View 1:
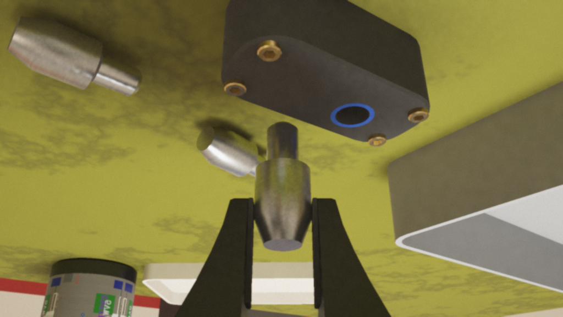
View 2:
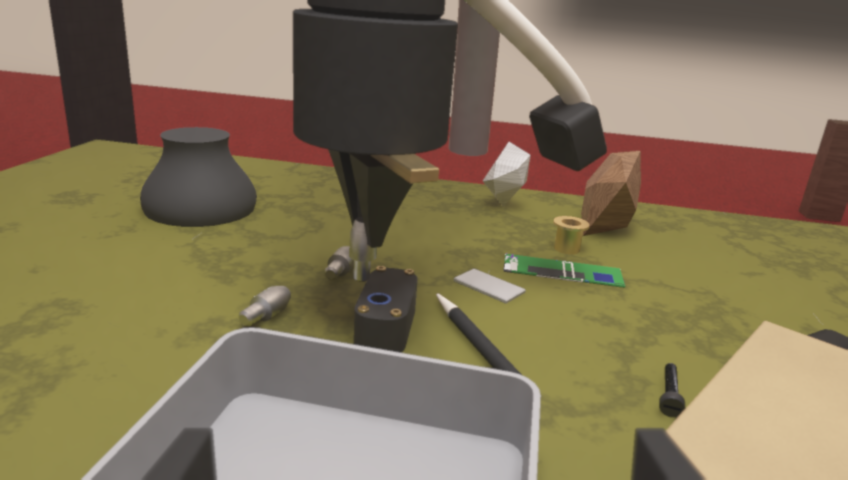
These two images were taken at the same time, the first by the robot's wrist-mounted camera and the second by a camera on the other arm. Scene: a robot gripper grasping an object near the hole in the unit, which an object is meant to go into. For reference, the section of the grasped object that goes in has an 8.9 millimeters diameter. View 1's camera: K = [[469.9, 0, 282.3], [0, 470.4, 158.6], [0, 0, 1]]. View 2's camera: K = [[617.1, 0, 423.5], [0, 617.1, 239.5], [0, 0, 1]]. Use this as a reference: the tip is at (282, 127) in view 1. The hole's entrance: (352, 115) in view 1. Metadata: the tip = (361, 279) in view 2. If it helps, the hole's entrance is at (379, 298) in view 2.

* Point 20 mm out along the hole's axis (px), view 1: (357, 180)
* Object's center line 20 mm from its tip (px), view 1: (282, 191)
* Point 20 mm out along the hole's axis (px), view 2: (381, 264)
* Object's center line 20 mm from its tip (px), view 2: (363, 245)
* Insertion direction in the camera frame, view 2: [-0.07, 0.92, 0.38]
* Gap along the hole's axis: 2 mm
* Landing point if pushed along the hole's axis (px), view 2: (361, 283)
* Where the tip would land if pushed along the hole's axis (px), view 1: (282, 120)
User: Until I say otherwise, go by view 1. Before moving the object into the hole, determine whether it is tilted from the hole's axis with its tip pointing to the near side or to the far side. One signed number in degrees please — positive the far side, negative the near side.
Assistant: 1
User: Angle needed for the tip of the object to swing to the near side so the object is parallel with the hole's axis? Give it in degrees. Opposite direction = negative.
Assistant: 1
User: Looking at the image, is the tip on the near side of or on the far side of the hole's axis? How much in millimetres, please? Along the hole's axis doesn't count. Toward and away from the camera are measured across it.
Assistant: 1 mm to the far side
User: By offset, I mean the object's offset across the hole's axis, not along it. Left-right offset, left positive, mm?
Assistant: 20 mm
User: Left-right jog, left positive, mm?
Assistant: -20 mm
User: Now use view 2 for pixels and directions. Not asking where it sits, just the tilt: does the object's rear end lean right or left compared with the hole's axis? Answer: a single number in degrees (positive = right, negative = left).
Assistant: 1
